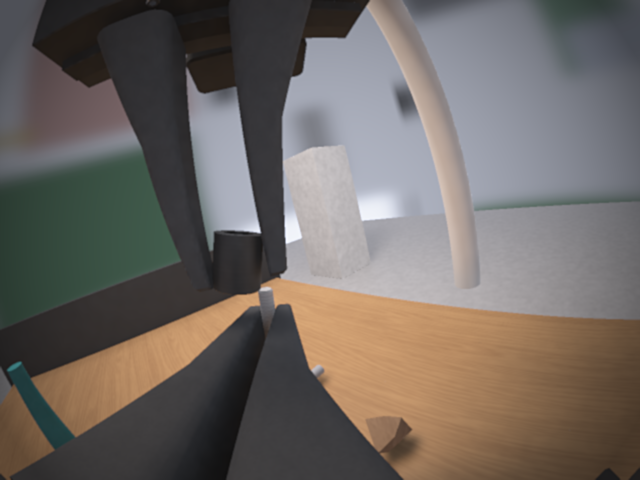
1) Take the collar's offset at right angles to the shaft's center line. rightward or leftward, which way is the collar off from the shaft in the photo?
leftward

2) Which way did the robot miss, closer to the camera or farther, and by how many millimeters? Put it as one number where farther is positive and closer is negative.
-5 mm

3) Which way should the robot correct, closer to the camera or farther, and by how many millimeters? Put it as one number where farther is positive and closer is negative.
+5 mm

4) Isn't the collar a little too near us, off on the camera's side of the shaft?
Yes

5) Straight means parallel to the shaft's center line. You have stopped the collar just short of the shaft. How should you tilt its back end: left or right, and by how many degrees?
Left, 10°

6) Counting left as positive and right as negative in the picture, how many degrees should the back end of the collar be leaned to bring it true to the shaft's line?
10°

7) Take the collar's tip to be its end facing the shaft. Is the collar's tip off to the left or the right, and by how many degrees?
The left, 10°
